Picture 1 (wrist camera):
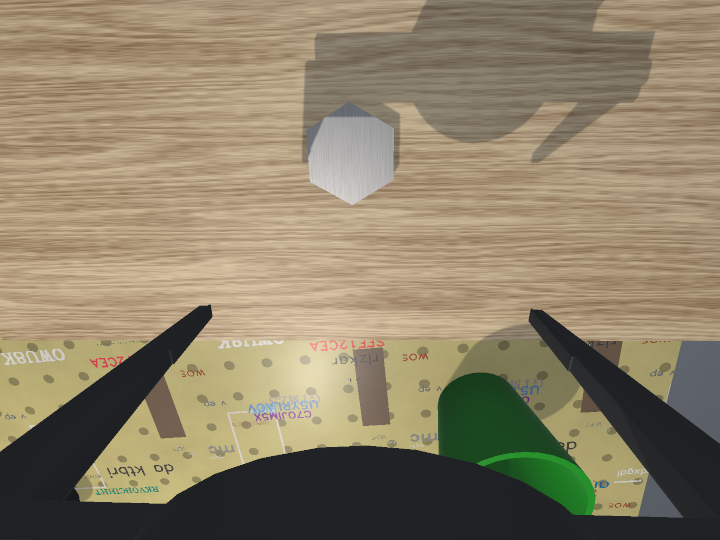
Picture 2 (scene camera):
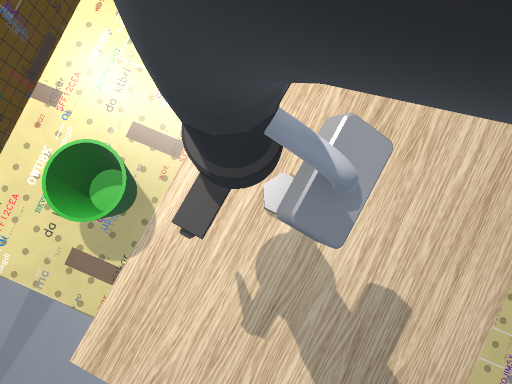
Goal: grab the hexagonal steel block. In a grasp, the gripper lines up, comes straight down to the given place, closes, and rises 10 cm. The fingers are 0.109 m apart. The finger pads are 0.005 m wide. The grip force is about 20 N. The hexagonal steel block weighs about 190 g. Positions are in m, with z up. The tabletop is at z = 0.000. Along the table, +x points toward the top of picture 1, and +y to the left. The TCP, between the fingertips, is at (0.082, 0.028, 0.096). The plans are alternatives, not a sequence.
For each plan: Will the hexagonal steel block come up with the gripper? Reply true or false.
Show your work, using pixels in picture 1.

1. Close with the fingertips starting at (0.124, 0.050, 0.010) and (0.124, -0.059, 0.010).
Open fingertips: (330, 160) and (542, 160)
Their height above the table: 0.010 m
Way in: a finger hits the hexagonal steel block at (328, 165).
Answer: false

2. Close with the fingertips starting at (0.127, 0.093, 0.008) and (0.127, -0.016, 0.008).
Open fingertips: (248, 155) and (457, 155)
Their height above the table: 0.008 m
Way in: clear.
The fingers overlap it by 0.006 m from their tips.
Width at the pads: 0.042 m
Once gripped, the pads press on it head-on.
Weight: about 190 g
Center of mass: (351, 154), 0.000 m horizontally from the middle of where it's gripped
The pads can hold that.
Answer: true

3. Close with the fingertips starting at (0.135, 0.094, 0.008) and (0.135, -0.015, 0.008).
Open fingertips: (243, 138) and (455, 138)
Their height above the table: 0.008 m
Way in: clear.
The fingers overlap it by 0.007 m from their tips.
Width at the pads: 0.043 m
Once gripped, the pads press on it head-on.
Weight: about 190 g
Center of mass: (351, 154), 0.008 m horizontally from the middle of where it's gripped
The pads can hold that.
Answer: true
